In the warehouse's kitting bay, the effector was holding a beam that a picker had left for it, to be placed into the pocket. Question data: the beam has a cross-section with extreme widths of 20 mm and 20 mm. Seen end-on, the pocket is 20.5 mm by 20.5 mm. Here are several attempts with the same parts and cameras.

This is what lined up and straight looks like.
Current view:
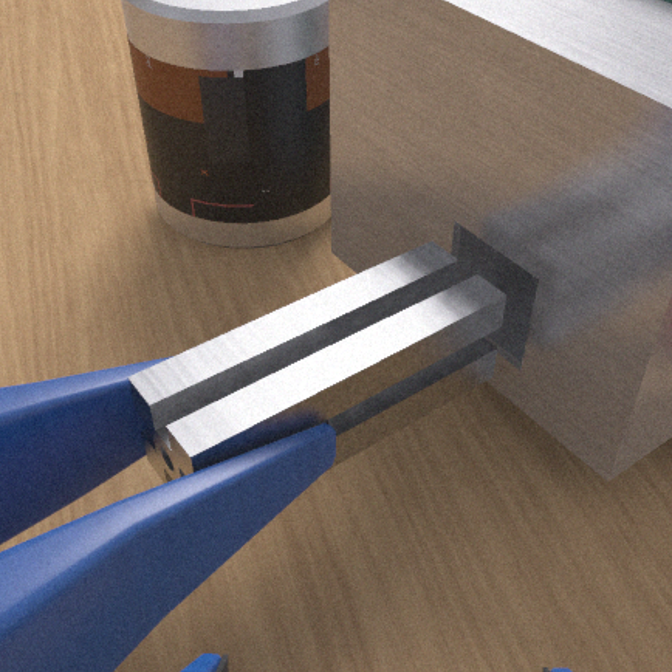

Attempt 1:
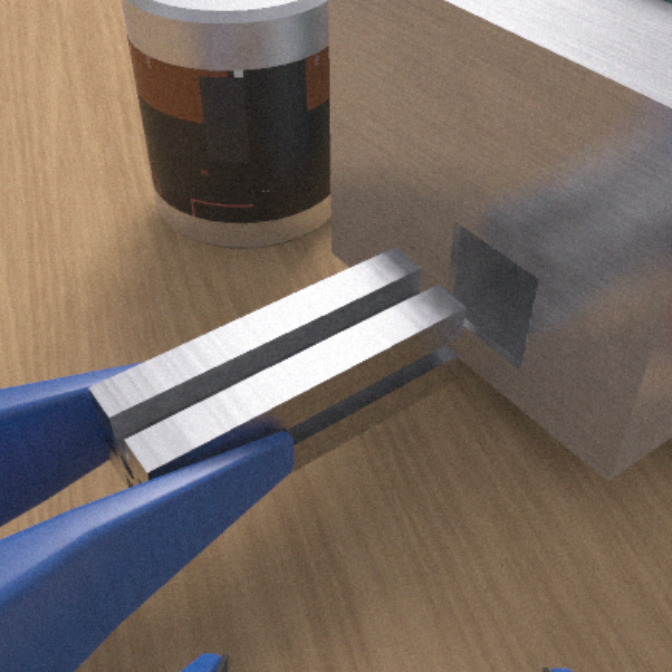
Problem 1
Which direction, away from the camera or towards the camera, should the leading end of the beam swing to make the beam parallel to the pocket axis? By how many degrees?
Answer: 1° away
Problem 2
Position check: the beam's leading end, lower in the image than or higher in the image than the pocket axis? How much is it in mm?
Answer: 2.2 mm higher
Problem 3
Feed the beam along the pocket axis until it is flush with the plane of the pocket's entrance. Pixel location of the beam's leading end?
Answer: (469, 293)
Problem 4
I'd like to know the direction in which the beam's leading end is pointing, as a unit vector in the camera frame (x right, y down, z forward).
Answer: [0.80, -0.42, 0.43]

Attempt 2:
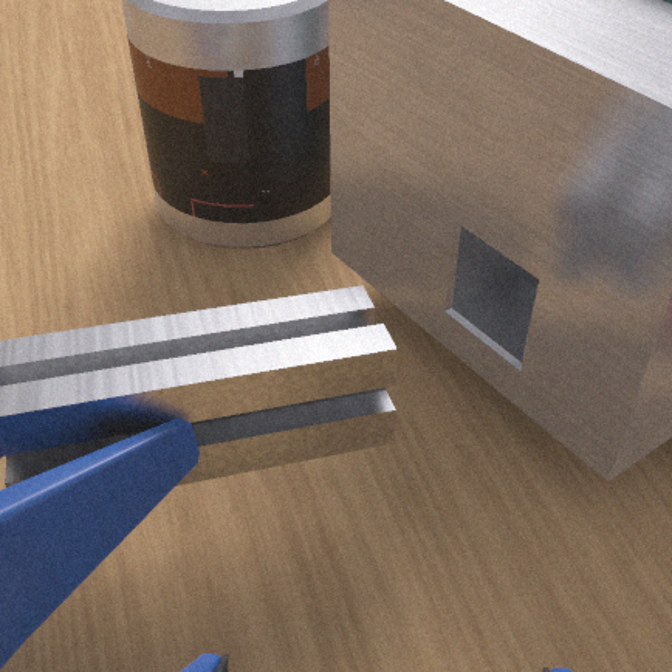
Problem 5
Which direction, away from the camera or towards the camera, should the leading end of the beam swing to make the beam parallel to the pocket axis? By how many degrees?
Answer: 13° away
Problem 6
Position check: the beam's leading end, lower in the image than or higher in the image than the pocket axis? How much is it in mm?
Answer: 1.8 mm lower
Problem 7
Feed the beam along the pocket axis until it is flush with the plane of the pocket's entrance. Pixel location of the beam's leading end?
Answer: (499, 301)
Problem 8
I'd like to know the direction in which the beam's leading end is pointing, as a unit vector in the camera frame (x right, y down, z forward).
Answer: [0.96, -0.17, 0.22]

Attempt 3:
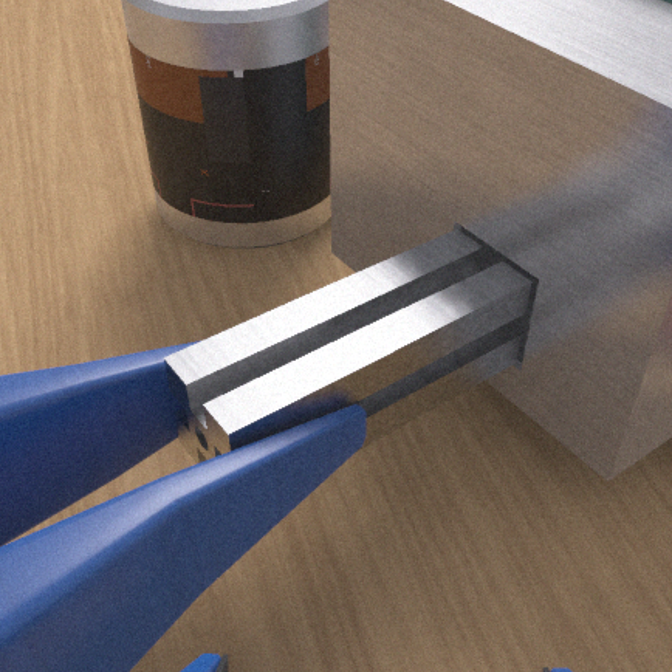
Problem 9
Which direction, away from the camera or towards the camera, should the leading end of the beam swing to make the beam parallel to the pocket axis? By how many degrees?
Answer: 0°
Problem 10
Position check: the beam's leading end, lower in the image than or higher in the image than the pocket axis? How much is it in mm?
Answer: 0.2 mm higher
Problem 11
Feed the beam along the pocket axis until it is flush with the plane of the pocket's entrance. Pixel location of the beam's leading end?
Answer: (487, 296)
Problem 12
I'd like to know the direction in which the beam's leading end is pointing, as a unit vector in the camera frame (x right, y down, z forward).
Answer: [0.80, -0.40, 0.45]

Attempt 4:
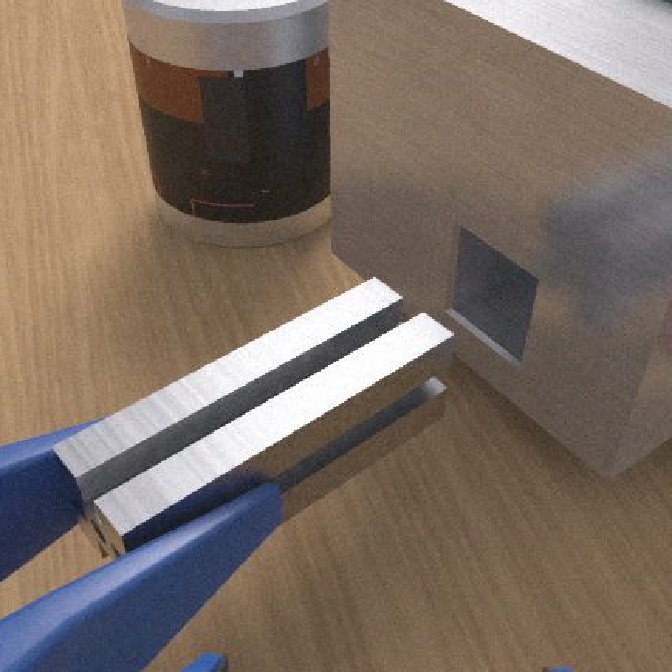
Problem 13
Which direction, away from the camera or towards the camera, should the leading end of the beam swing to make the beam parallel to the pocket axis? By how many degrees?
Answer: 2° towards
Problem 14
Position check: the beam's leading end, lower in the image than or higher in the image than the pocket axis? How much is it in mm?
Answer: 1.8 mm lower
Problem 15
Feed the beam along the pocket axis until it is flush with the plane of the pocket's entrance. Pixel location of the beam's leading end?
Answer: (494, 304)
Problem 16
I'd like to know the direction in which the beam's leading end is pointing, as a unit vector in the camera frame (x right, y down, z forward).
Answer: [0.76, -0.44, 0.48]

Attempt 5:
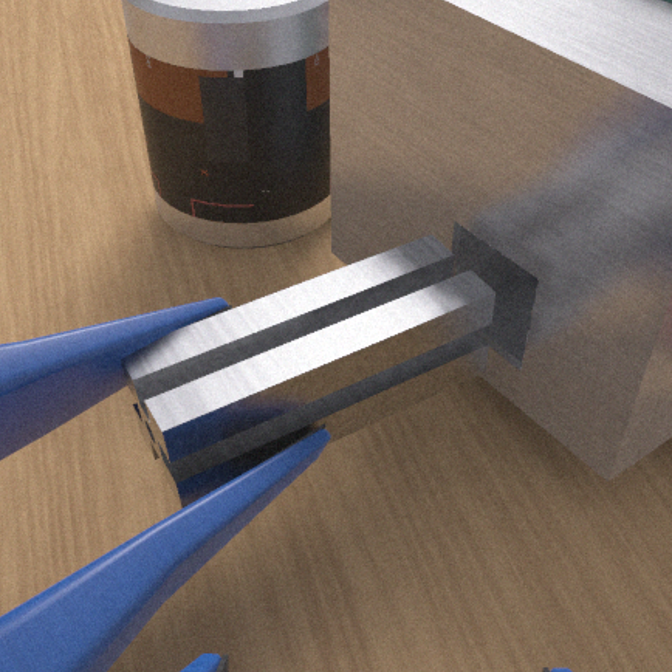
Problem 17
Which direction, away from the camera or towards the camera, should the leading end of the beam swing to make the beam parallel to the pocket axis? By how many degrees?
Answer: 6° away
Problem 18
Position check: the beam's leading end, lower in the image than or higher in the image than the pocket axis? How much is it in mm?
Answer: 1.3 mm higher
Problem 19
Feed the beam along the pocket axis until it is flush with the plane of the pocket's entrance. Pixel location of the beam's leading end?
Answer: (481, 292)
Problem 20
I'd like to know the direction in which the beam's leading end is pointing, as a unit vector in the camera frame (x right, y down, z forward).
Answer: [0.86, -0.36, 0.36]

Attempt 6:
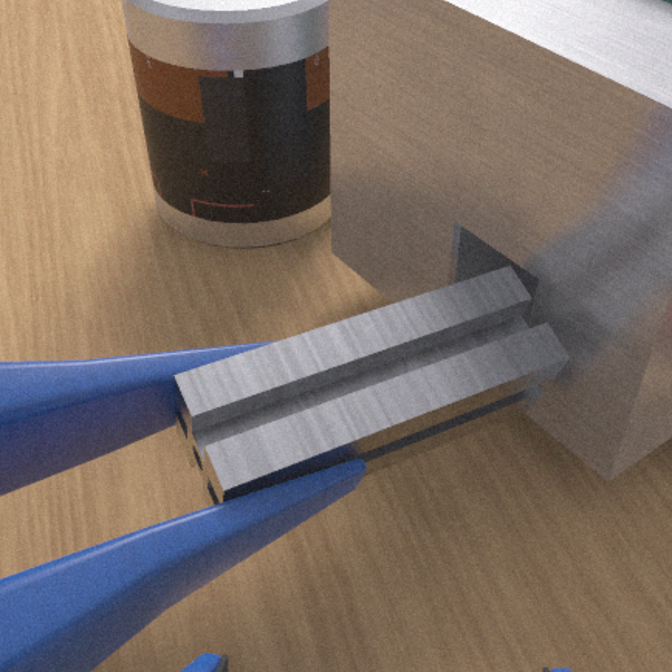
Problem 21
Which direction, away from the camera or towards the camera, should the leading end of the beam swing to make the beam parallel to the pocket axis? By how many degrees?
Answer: 5° away
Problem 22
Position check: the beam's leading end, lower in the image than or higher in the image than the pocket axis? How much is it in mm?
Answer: 10.0 mm lower
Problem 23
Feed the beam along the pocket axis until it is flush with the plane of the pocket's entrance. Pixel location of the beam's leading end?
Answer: (533, 332)
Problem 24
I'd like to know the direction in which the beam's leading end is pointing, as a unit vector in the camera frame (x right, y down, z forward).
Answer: [0.88, -0.31, 0.36]

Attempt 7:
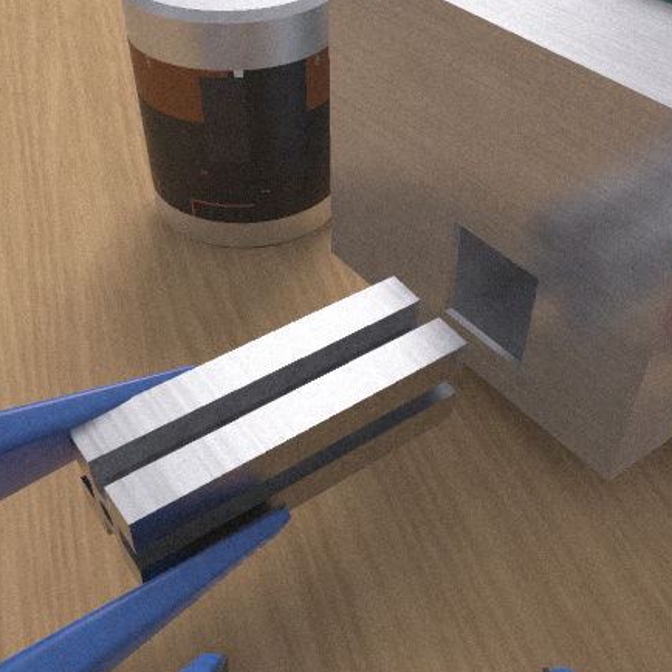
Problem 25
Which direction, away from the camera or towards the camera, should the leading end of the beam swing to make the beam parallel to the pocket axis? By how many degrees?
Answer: 0°
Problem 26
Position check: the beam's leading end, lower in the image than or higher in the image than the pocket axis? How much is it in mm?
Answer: 2.9 mm lower
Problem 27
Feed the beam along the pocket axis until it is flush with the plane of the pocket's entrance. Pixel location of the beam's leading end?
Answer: (495, 310)
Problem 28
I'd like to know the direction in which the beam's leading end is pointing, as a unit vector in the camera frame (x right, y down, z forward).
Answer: [0.79, -0.41, 0.45]
